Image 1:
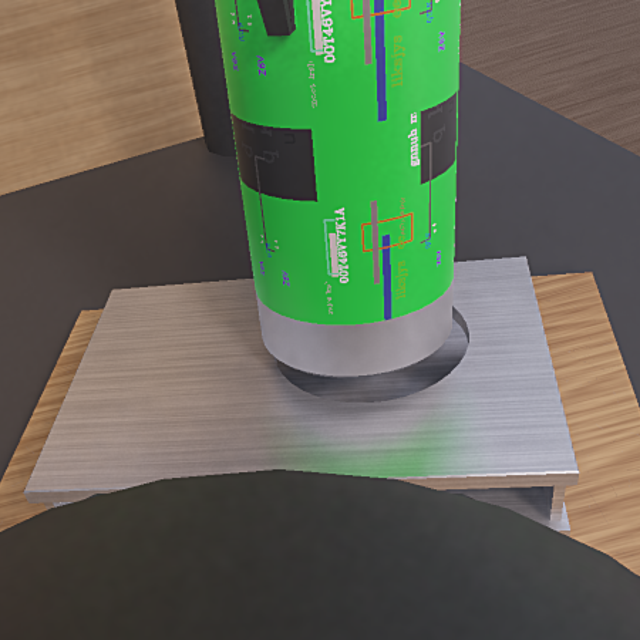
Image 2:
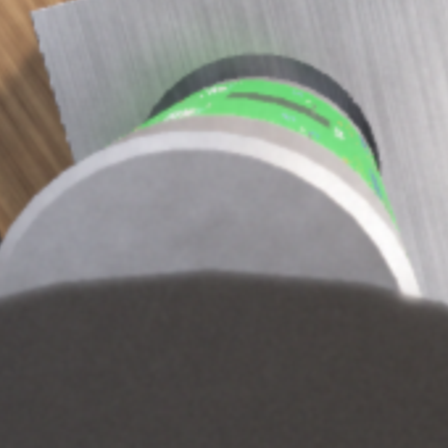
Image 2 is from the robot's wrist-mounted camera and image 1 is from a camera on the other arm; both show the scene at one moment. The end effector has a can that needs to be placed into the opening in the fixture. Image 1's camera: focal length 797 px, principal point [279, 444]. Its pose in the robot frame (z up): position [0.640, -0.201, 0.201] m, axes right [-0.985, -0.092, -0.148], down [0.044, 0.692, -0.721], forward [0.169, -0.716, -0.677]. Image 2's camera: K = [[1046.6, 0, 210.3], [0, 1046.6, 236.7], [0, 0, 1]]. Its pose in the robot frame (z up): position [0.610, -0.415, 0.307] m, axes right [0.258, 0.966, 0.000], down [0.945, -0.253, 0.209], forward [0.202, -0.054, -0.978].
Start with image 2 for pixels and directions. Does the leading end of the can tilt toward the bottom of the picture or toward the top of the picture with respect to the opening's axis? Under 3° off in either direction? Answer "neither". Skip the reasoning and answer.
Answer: neither
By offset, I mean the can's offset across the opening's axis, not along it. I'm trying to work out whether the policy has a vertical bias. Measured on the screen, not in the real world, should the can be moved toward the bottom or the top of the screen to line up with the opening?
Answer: Top
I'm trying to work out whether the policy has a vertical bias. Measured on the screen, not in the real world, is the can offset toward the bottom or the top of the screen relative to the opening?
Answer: Bottom
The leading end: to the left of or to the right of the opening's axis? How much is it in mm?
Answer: Right, 0.1 mm
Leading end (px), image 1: [356, 329]
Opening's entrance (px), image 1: [369, 339]
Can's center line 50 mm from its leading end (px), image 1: [347, 178]
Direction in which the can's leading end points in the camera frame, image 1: [0.11, 0.79, 0.61]
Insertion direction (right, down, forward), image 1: [0.15, 0.72, 0.68]
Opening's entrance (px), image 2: [256, 180]
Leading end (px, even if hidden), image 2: [257, 199]
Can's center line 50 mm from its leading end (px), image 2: [241, 240]
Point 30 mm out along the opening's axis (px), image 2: [261, 200]
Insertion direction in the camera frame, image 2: [0.00, -0.21, 0.98]
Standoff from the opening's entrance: 3.4 mm
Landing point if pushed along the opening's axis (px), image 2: [256, 196]
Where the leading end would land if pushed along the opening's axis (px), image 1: [357, 338]
